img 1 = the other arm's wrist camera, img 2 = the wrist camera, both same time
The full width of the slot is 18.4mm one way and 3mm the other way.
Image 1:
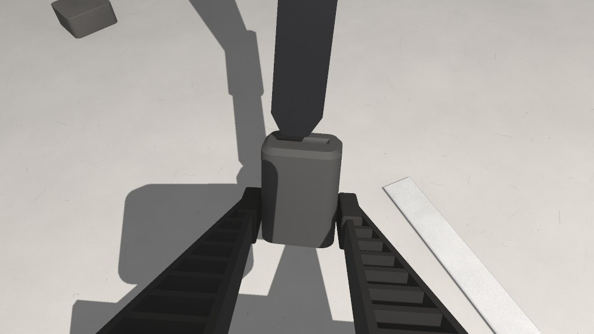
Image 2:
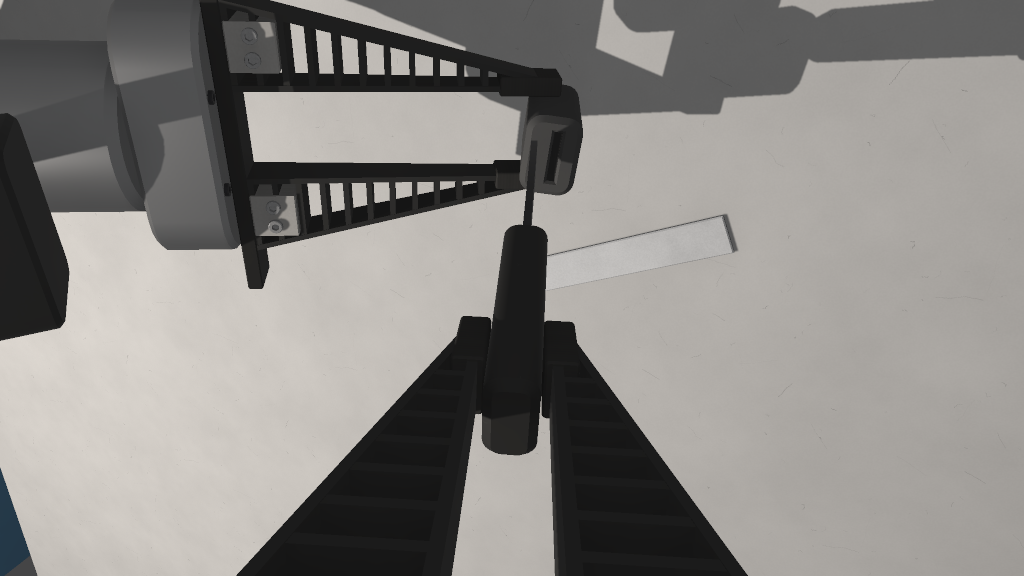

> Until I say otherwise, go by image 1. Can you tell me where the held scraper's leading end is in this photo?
(294, 135)
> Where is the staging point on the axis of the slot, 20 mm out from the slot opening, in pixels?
(304, 86)
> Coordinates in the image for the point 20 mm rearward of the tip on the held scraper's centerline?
(300, 80)
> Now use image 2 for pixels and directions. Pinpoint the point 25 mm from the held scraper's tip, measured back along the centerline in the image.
(530, 188)
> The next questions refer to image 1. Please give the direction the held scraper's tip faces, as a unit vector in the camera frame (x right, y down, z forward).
[-0.08, 0.87, 0.49]
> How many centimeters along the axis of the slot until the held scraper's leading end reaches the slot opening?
0.47 cm
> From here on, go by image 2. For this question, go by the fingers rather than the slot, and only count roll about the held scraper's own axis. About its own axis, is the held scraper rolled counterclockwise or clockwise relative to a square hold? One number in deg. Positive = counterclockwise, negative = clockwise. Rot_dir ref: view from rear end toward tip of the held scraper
0.0
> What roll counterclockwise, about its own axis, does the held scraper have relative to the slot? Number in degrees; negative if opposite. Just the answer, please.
5.4
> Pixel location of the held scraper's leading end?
(533, 154)
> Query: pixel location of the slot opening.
(554, 158)
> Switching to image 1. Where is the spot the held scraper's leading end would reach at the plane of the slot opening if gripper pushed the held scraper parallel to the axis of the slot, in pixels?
(294, 147)
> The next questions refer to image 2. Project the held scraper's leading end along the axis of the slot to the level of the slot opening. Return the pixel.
(534, 149)
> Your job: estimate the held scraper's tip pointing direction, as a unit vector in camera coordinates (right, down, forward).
[0.07, -0.57, 0.82]
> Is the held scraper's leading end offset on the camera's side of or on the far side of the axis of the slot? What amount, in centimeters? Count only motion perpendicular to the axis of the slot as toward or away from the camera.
0.31 cm to the camera's side
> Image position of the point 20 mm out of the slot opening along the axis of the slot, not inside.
(555, 181)
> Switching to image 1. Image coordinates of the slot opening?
(302, 139)
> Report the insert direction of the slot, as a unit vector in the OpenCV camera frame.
[-0.03, 0.88, 0.47]
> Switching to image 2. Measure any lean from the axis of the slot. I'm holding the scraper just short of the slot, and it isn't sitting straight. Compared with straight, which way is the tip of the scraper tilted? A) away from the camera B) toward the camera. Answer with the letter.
B
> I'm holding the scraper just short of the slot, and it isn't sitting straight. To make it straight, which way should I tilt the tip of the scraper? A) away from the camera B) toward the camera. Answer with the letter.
A
